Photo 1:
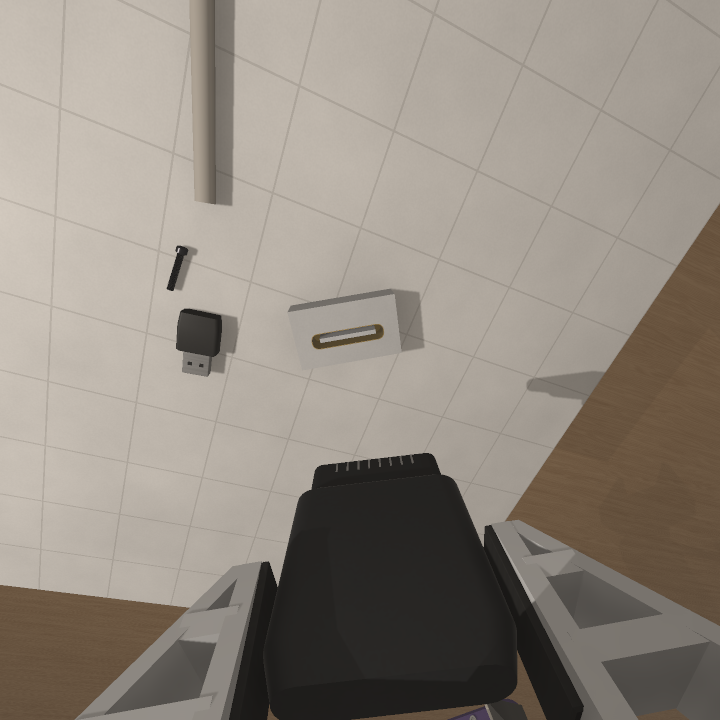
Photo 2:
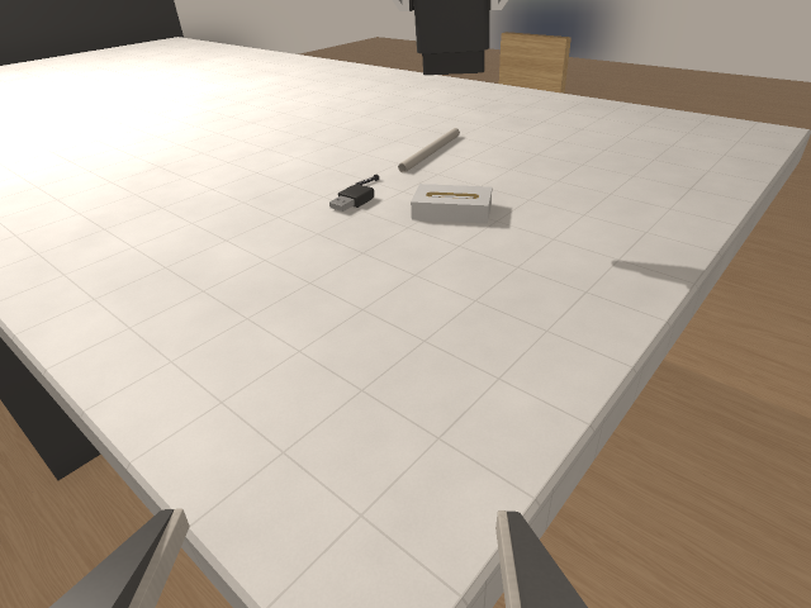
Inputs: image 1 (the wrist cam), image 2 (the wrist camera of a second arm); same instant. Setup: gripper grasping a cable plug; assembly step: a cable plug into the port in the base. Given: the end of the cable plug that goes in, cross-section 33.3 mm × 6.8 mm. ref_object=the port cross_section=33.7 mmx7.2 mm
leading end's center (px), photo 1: [375, 468]
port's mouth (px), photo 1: [348, 336]
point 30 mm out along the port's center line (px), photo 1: [350, 362]
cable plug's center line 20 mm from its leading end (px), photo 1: [380, 526]
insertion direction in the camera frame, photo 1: [-0.10, -0.38, 0.92]
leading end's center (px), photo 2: [453, 73]
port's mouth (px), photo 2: [452, 195]
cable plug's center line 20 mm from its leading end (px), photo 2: [452, 31]
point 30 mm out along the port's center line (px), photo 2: [452, 149]
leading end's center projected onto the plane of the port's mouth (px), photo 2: [453, 203]
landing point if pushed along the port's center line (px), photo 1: [357, 359]
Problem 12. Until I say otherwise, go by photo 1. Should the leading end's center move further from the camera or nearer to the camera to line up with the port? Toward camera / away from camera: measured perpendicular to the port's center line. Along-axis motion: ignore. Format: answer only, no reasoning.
nearer
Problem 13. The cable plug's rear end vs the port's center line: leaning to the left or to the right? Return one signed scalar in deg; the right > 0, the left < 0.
-3
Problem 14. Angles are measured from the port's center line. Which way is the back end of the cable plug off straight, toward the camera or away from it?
Toward the camera, by 5°.
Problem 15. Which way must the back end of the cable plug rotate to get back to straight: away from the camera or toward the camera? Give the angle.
Away from the camera, 5°
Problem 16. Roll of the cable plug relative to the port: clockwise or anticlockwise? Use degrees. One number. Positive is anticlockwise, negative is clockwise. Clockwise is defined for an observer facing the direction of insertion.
-2
